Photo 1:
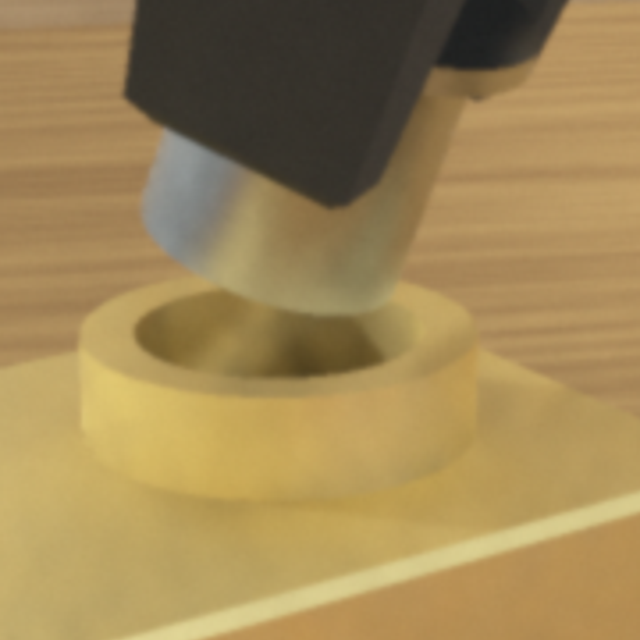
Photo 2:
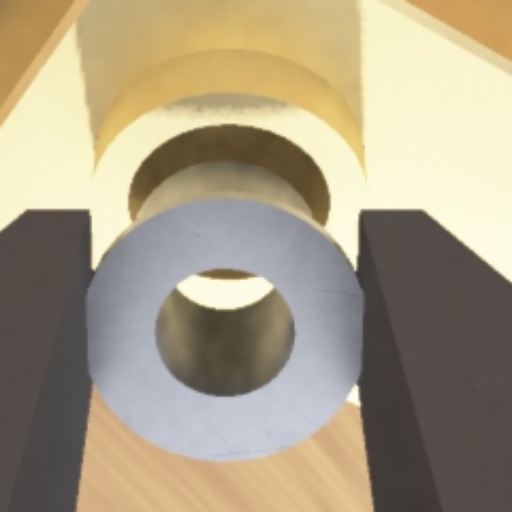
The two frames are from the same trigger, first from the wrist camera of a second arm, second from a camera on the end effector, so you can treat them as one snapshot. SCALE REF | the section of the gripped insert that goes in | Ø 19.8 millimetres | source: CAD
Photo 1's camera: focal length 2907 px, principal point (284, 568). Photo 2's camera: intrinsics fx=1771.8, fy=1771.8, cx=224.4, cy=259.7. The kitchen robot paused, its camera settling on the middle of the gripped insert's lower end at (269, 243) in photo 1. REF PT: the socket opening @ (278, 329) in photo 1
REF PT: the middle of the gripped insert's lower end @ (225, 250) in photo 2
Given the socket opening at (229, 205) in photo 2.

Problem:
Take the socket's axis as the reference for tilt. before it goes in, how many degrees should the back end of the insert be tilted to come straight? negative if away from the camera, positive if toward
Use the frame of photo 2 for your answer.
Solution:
-20.1°

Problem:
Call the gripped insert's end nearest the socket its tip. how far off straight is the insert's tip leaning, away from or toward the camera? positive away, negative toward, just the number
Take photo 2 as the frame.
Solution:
+20.1°

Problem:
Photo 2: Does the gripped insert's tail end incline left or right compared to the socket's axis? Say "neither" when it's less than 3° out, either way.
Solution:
neither

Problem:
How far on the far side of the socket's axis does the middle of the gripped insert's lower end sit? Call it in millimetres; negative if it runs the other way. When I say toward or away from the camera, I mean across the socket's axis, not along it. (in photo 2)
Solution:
0.9

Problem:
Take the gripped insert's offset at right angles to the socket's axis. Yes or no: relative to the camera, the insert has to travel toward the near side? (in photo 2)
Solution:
Yes

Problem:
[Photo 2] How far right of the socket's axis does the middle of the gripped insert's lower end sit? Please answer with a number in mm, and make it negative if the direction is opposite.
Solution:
-0.4
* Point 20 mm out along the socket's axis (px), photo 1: (276, 63)
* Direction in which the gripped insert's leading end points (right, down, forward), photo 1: [-0.31, 0.81, 0.51]
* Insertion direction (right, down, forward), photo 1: [0.01, 0.92, 0.40]
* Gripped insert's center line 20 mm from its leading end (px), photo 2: (225, 328)
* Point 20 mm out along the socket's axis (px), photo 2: (227, 335)
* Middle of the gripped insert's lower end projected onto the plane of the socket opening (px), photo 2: (225, 211)
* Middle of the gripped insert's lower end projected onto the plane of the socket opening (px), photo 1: (269, 326)

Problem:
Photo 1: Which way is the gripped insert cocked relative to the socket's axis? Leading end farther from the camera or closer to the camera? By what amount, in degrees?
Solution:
Farther, 8.7°

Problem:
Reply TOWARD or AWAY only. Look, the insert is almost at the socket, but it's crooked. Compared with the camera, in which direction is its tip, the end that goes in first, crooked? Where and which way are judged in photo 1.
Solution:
AWAY
